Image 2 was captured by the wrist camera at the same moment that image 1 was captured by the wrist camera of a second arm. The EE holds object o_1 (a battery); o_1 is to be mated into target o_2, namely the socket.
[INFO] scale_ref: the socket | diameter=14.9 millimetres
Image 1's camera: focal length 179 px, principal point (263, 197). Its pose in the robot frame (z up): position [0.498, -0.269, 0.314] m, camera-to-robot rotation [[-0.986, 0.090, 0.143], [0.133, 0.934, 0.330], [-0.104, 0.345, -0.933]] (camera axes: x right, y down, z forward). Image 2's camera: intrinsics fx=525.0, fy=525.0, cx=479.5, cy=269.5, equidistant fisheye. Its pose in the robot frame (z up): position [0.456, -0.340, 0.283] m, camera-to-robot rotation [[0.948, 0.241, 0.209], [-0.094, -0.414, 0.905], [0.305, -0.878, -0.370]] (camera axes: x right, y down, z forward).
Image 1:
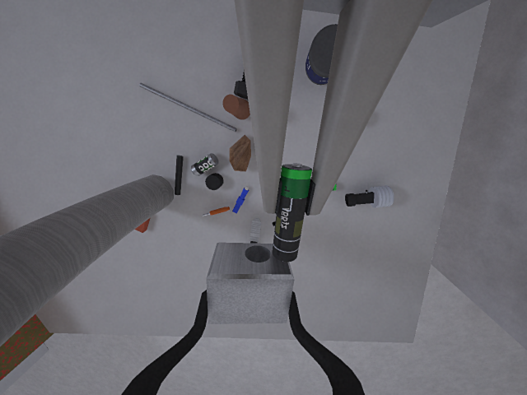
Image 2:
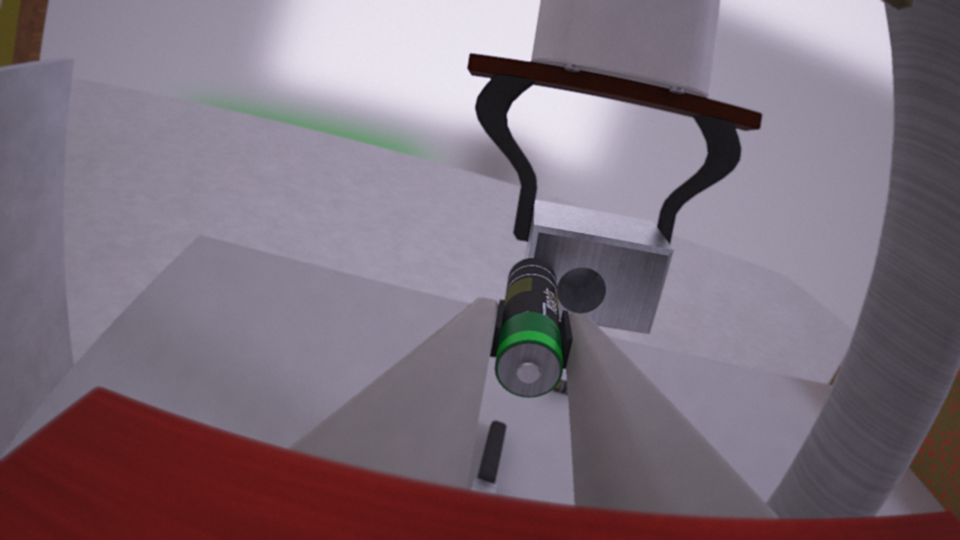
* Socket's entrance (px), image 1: (257, 253)
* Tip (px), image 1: (284, 253)
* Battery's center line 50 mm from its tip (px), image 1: (296, 166)
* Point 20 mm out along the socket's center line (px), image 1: (260, 222)
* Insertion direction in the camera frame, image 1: [-0.07, 0.93, 0.35]
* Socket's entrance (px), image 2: (581, 290)
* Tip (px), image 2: (532, 280)
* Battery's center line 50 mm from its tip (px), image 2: (528, 370)
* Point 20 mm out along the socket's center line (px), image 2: (586, 320)
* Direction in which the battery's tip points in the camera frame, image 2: [0.10, -0.36, 0.93]
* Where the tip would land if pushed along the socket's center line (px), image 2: (532, 279)
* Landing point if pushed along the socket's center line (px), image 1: (284, 255)
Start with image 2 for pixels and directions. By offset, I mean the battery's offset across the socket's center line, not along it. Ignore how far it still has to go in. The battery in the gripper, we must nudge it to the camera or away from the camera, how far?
Away from the camera, 5.0 mm.
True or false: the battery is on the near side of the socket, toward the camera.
True
